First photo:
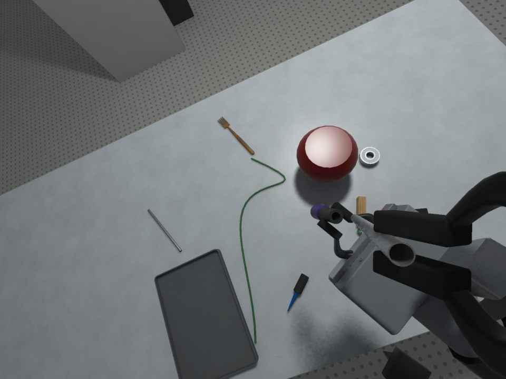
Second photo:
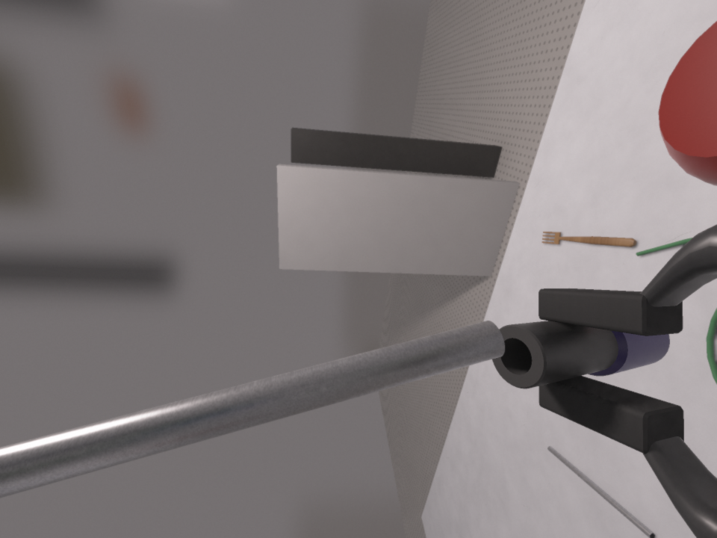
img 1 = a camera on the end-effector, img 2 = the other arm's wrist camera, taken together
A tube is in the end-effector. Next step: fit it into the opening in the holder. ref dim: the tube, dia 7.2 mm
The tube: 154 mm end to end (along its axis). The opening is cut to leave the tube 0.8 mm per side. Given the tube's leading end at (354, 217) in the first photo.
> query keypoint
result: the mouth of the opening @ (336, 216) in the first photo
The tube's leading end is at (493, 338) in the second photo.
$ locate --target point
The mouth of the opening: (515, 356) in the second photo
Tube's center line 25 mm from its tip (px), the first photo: (357, 220)
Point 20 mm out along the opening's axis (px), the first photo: (344, 218)
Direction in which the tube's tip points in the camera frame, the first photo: [0.33, 0.05, 0.94]
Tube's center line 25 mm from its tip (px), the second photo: (371, 371)
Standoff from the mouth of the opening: 17.1 mm
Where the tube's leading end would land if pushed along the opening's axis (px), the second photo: (547, 331)
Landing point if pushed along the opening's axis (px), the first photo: (346, 216)
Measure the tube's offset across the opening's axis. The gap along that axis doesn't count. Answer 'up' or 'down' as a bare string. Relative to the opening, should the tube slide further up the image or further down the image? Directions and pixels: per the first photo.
down
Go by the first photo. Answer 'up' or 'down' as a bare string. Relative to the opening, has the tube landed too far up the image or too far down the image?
up
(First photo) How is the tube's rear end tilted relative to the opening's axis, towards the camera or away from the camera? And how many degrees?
22° towards
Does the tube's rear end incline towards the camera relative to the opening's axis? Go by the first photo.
Yes
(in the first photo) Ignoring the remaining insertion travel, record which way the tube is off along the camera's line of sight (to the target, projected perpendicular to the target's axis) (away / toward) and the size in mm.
Away, 10.4 mm
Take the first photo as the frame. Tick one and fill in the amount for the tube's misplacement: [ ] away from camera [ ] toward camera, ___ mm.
Away from camera, 10.4 mm
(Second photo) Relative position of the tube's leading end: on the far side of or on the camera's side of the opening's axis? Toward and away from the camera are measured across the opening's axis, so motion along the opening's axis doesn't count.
Camera's side
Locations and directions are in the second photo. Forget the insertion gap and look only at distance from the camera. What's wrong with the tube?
Too close to the camera.
